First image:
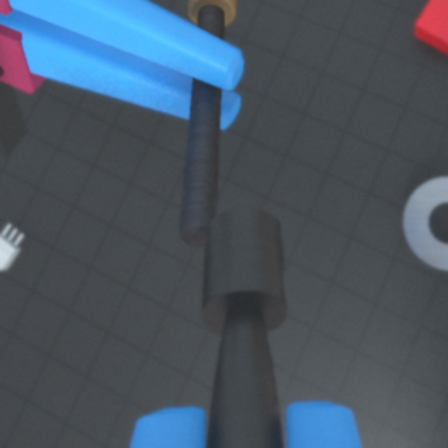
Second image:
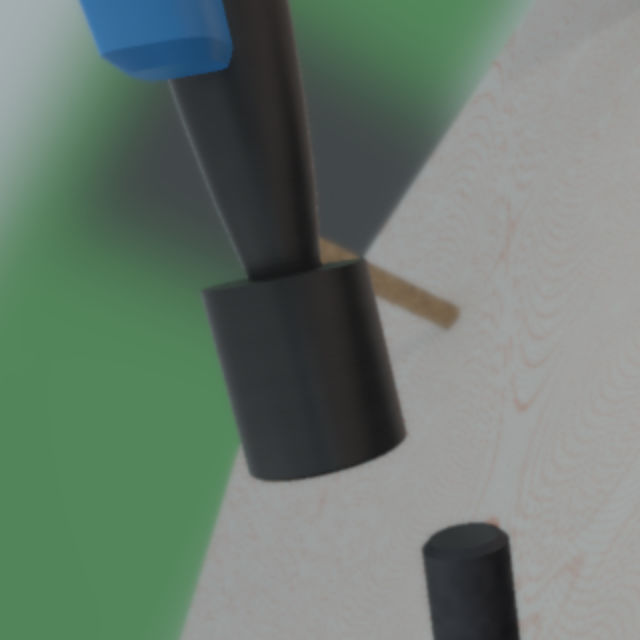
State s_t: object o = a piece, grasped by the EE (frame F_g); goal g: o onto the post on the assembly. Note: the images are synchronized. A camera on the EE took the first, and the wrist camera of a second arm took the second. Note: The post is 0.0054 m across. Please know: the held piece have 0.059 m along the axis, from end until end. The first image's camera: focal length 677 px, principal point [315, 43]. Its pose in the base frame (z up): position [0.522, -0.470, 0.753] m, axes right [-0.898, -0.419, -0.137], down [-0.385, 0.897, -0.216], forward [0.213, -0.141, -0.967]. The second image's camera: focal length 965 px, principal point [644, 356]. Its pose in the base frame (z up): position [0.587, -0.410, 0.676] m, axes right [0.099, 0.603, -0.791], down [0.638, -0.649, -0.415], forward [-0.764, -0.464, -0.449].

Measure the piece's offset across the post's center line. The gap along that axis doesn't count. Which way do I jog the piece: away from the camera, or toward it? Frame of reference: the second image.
toward
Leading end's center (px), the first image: [244, 230]
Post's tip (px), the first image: [197, 239]
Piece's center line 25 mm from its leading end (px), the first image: [244, 425]
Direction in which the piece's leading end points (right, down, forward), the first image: [-0.09, -0.60, 0.79]
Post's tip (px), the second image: [464, 535]
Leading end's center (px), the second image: [330, 455]
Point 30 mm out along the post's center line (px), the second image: [404, 28]
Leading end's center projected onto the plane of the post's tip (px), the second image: [339, 514]
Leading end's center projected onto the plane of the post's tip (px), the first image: [244, 204]
